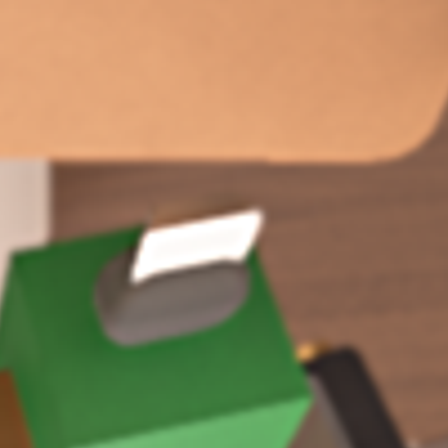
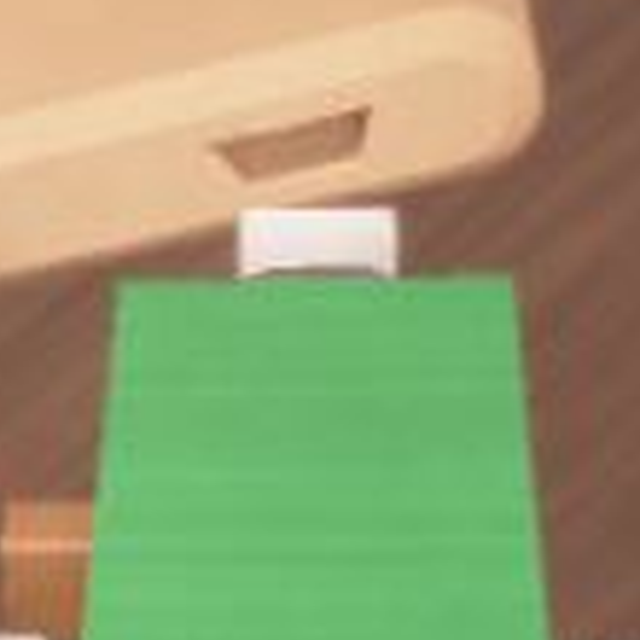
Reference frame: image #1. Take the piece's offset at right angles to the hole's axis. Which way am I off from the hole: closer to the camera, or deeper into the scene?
Closer to the camera.
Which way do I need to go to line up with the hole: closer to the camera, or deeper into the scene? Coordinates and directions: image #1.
Deeper into the scene.
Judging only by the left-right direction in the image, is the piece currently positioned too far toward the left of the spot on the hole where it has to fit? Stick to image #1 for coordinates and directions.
No
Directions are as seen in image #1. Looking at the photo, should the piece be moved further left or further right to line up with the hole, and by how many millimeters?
Further left, 2.1 mm
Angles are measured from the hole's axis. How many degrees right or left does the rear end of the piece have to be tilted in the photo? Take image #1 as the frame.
2° right.
